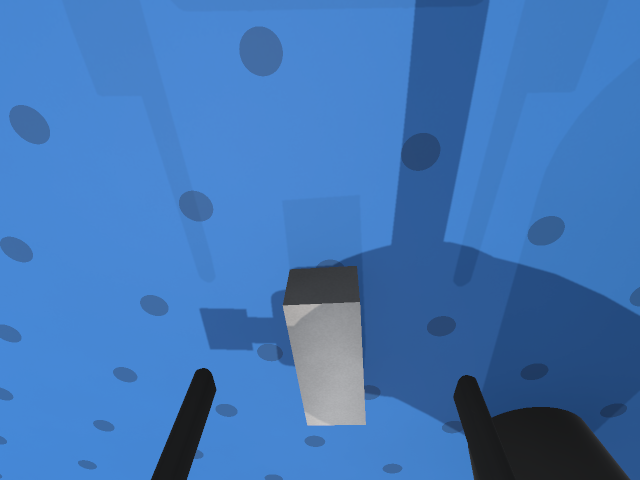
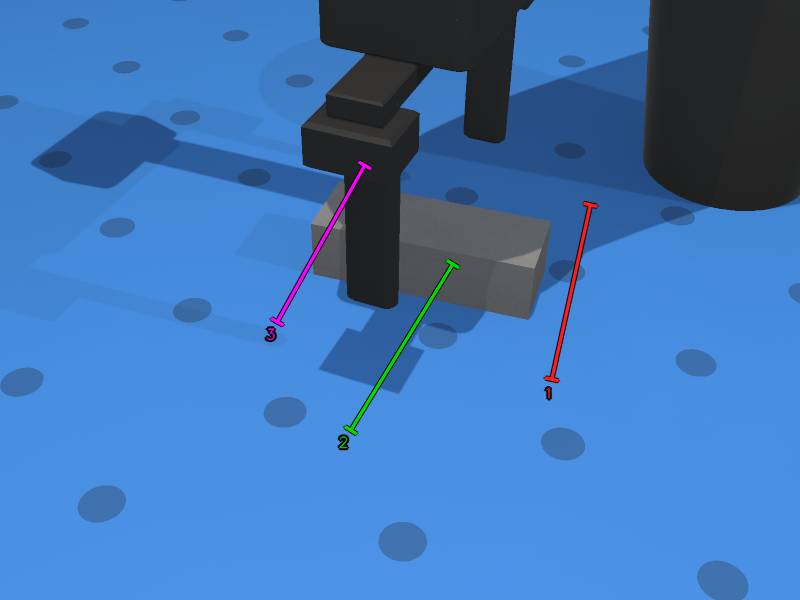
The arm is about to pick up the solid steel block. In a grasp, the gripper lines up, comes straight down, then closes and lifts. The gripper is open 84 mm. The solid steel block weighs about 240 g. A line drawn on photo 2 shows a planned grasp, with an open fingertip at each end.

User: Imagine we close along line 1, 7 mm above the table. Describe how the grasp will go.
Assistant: The fingers miss it, and close on air.
